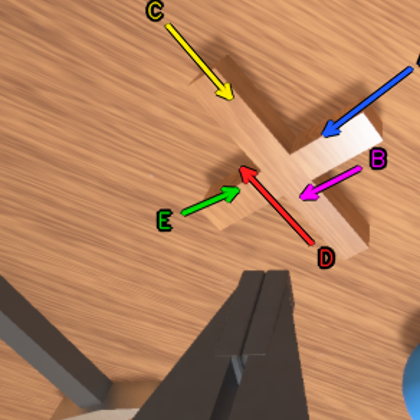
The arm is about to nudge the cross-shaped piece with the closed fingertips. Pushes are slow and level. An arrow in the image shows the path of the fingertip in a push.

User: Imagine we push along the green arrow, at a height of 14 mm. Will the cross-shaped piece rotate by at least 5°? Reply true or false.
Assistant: false
